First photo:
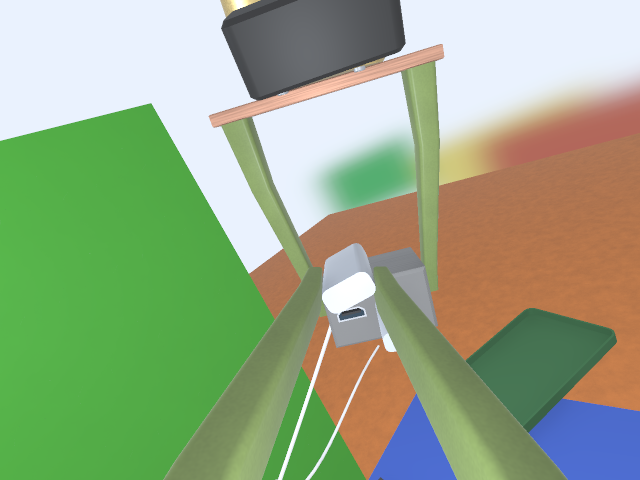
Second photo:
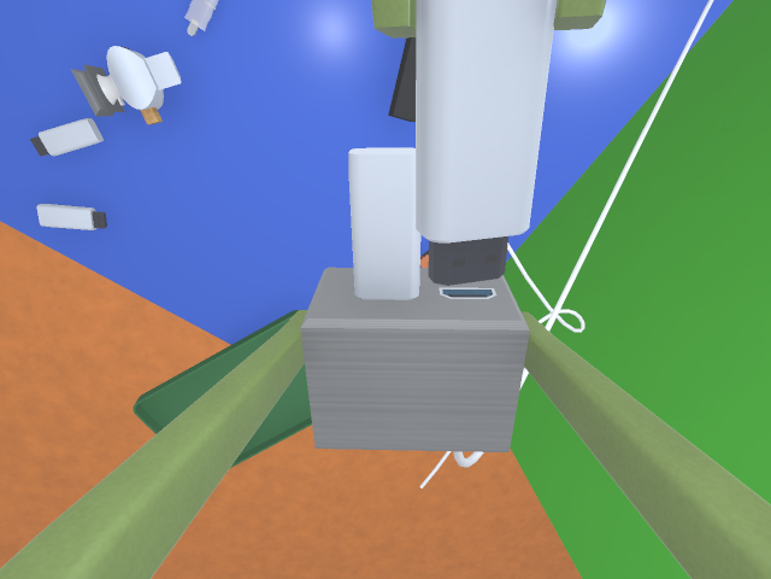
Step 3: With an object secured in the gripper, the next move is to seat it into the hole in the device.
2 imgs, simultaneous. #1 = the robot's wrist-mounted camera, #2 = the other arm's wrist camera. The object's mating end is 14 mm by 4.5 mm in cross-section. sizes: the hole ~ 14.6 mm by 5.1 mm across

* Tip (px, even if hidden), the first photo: (345, 254)
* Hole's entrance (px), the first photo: (351, 313)
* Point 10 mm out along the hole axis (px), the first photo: (351, 321)
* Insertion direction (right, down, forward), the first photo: [0.06, -0.23, 0.97]
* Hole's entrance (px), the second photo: (467, 293)
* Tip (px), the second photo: (468, 277)
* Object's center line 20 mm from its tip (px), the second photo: (475, 165)
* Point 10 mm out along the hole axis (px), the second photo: (470, 262)
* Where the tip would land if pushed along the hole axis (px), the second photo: (459, 384)
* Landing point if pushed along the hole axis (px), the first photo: (345, 242)

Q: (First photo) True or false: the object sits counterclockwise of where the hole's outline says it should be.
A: True.

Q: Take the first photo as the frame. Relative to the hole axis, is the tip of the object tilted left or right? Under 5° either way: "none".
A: none

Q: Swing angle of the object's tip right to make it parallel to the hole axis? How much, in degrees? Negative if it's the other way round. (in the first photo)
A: 1

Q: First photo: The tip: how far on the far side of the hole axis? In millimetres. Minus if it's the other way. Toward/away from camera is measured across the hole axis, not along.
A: -41.8
